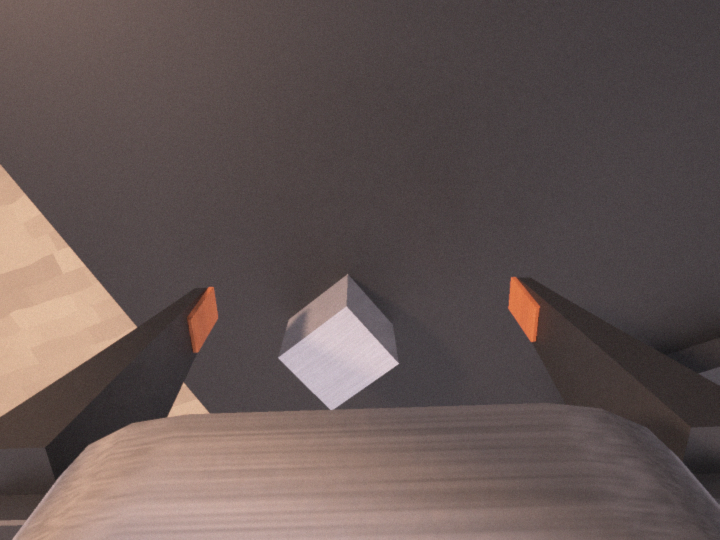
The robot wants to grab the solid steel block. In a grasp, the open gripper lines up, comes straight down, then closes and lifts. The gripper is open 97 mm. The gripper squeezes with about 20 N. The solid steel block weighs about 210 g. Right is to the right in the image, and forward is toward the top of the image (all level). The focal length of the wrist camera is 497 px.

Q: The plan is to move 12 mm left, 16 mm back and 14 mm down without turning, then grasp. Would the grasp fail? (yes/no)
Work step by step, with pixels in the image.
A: Open fingertips: [198, 324] and [461, 316]
Their height above the table: 18 mm
Way in: clear.
The fingers overlap it by 12 mm from their tips.
They meet a corner or a slope.
That's too steep for friction to hold.
Answer: yes

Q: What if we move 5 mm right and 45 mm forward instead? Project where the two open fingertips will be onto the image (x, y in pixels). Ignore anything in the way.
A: [216, 165] and [540, 155]

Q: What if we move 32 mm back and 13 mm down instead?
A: [233, 364] and [490, 356]

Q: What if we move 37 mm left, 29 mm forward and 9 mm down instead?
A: [101, 211] and [398, 202]

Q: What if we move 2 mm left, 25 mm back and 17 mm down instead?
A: [228, 343] and [482, 335]

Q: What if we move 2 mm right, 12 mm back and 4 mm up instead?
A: [222, 339] and [514, 330]

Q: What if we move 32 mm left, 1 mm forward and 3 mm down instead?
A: [121, 296] and [411, 287]
